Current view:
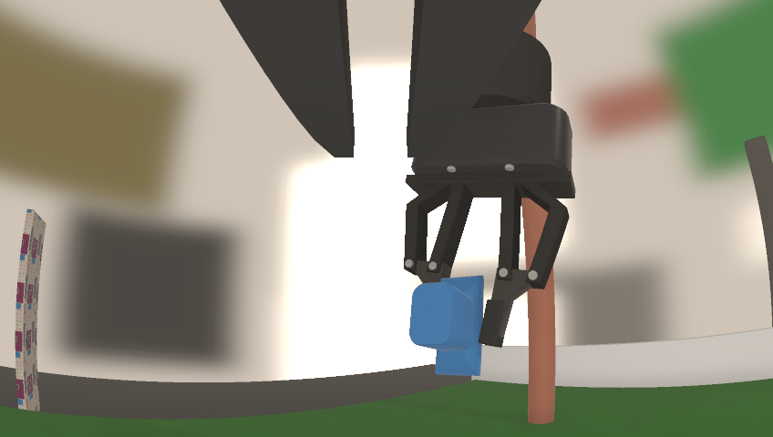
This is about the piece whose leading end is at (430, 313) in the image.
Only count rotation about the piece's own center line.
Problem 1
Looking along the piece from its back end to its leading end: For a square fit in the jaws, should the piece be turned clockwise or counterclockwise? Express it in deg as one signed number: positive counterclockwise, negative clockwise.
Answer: +10.3
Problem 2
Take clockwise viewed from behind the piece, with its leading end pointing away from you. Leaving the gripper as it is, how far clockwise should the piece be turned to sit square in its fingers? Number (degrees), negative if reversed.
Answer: -10.3
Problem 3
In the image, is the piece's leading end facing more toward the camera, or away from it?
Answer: Toward
